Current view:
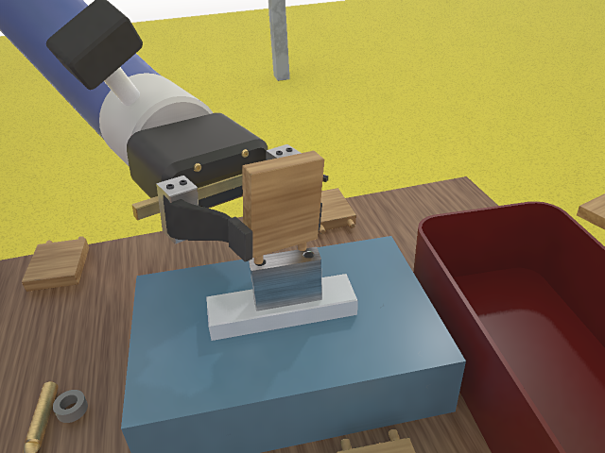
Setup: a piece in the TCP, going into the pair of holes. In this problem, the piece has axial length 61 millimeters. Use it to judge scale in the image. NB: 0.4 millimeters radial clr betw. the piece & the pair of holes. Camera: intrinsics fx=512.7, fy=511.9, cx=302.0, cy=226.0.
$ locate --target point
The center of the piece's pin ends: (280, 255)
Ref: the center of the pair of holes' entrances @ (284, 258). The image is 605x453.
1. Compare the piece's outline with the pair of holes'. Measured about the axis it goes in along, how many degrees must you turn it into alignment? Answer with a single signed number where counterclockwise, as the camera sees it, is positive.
-18 degrees
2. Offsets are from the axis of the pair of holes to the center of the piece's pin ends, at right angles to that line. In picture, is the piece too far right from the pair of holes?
No
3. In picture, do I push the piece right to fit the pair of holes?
Yes
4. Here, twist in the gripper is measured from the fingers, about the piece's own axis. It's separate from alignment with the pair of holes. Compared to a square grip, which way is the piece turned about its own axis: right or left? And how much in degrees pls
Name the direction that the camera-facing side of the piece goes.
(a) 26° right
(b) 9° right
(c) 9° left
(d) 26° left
c
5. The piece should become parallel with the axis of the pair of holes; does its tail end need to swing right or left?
left
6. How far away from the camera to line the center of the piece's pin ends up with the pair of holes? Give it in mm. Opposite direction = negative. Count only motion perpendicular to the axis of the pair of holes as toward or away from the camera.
-1
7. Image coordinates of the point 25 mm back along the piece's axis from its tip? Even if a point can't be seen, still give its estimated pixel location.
(282, 220)
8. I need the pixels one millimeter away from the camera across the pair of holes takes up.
1.1
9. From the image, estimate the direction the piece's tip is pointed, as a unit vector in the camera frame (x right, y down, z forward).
[-0.06, 0.81, 0.58]
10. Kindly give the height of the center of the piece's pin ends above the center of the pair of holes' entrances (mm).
2
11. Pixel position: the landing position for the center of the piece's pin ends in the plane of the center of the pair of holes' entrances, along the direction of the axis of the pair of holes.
(280, 257)
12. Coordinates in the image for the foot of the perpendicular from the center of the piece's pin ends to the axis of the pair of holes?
(284, 256)
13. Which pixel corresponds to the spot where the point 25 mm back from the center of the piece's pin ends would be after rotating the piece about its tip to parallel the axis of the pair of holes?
(277, 220)
